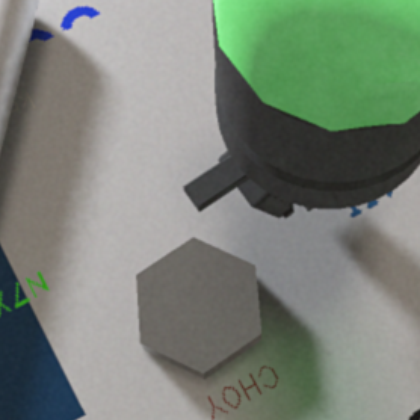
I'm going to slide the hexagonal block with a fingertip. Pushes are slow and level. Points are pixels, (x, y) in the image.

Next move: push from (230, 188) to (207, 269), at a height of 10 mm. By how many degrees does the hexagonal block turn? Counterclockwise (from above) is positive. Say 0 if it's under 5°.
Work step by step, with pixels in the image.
In the image, it goes mostly down.
The center of mass is at (199, 308).
The push's line passes through the center of mass.
Pushing down, through the center of mass, slides it with almost no turn.
Answer: 0
